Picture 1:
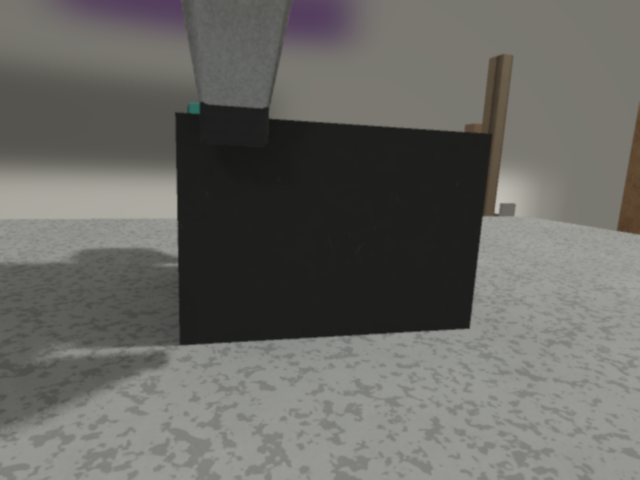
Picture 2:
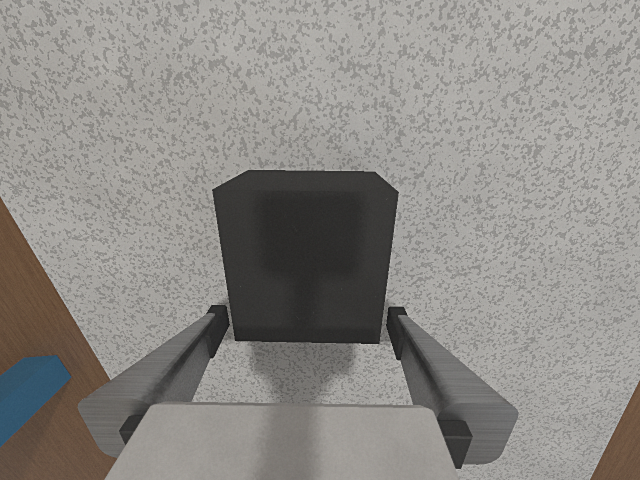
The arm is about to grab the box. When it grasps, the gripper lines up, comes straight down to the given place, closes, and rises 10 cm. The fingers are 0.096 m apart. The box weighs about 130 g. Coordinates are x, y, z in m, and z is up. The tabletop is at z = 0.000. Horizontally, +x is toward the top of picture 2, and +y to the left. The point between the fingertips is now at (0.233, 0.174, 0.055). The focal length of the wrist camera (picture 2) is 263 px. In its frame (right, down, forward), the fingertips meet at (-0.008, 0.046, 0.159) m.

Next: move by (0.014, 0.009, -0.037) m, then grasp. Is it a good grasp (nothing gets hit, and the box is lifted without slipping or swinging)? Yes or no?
No

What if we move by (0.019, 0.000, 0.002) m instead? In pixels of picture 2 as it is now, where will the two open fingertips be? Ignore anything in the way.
(223, 290) and (391, 291)

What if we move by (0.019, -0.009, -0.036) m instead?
(254, 260) and (390, 260)
